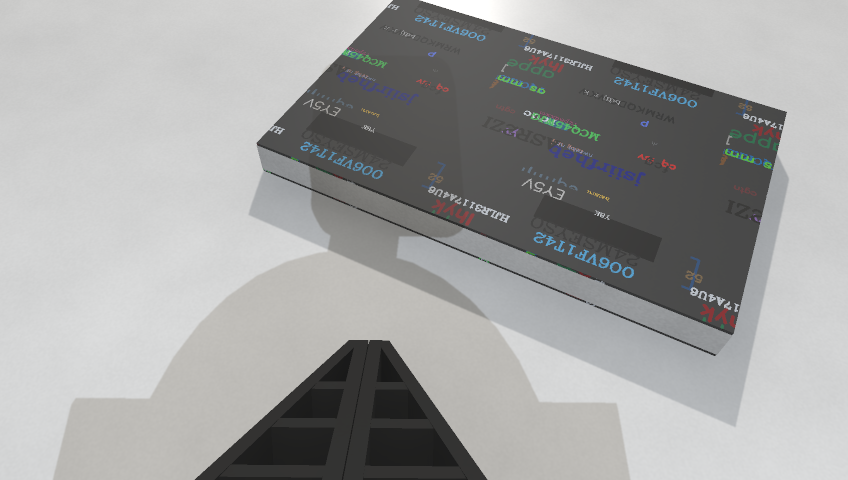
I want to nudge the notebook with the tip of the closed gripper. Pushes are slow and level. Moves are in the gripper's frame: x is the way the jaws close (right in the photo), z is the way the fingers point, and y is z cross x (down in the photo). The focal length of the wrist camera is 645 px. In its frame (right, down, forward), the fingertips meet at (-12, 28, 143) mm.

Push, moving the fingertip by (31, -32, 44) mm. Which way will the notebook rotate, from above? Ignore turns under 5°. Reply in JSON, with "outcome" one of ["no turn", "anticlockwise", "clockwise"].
{"outcome": "no turn"}
